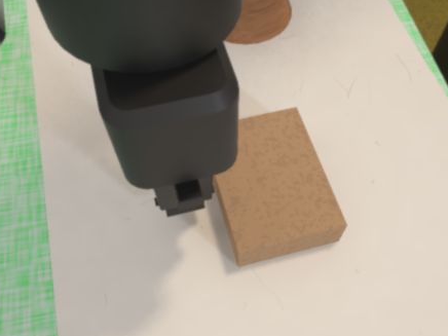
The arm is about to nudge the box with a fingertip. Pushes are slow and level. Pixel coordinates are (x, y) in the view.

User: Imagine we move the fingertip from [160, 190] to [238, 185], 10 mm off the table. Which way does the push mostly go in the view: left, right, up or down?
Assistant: right

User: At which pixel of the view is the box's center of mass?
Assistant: [268, 183]

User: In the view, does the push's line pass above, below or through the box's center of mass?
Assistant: Through it

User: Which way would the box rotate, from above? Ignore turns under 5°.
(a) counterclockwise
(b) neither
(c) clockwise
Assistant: b
